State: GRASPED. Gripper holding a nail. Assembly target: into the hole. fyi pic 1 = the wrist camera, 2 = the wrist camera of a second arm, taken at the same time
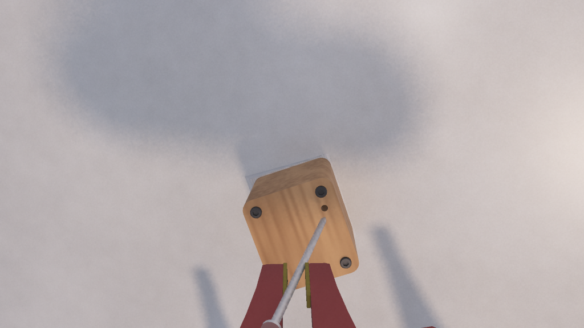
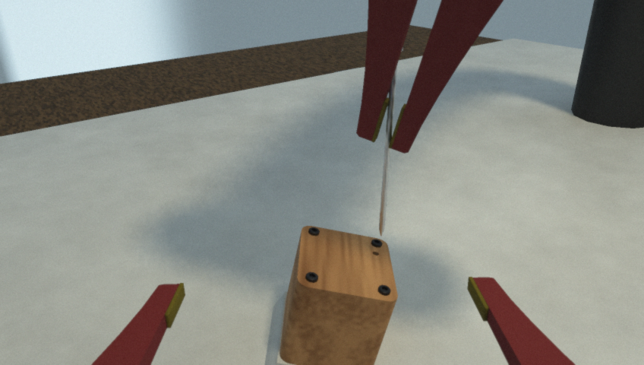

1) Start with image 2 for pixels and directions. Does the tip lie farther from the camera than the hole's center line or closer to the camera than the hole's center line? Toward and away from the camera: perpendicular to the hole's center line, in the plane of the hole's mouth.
Closer
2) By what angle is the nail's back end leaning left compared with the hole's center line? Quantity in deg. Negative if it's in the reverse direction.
+11
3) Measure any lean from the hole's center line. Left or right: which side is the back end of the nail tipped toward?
Left
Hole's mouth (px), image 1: (324, 208)
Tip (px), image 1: (324, 217)
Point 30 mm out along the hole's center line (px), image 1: (325, 234)
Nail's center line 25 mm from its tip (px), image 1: (312, 243)
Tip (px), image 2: (381, 236)
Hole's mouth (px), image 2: (375, 253)
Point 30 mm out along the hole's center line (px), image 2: (394, 193)
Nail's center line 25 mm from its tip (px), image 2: (385, 182)
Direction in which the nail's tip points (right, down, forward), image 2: [-0.01, 0.90, 0.43]
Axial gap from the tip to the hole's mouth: 9.5 mm
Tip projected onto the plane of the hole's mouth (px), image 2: (375, 254)
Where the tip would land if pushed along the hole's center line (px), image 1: (324, 209)
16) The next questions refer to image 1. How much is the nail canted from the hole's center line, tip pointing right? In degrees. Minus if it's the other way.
+11
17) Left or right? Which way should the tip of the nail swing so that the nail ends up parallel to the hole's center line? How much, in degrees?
11° left
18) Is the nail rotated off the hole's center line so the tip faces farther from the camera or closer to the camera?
Closer
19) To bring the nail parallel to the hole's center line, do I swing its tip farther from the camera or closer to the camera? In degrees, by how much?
2° farther
